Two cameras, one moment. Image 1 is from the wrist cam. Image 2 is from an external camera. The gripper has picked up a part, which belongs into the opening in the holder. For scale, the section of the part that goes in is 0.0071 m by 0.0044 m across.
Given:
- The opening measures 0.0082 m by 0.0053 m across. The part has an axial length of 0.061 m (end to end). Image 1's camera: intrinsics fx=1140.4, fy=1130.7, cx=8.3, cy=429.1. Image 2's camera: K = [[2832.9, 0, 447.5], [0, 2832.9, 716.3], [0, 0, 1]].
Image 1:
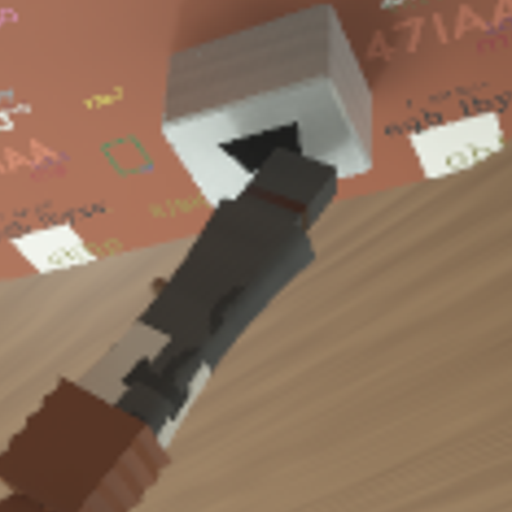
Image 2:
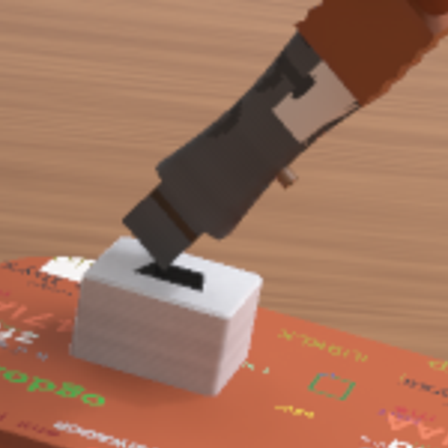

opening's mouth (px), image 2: (174, 274)
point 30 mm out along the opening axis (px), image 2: (221, 9)
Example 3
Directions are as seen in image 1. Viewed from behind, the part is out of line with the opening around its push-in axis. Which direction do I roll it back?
Counterclockwise
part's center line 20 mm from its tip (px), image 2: (268, 127)
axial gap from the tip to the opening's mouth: 0.0020 m
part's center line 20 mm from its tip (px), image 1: (190, 325)
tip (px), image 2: (150, 240)
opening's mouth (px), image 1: (266, 150)
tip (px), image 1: (312, 171)
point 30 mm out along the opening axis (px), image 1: (252, 413)
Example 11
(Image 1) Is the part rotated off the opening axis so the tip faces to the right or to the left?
right
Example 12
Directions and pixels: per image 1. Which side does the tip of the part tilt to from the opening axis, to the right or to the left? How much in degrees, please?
right, 33°
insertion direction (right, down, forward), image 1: [0.14, -0.88, 0.45]
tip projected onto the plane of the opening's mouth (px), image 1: (312, 155)
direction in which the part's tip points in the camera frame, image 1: [0.62, -0.77, 0.15]
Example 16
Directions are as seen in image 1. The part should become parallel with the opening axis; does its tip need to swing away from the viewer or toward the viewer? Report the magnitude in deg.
away, 9°
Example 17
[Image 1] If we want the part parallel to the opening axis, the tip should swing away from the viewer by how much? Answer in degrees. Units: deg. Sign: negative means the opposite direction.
9
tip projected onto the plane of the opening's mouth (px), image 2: (147, 257)
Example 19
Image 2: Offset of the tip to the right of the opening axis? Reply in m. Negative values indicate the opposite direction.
-0.0032
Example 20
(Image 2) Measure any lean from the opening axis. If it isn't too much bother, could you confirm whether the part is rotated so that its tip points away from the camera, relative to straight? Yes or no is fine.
Yes
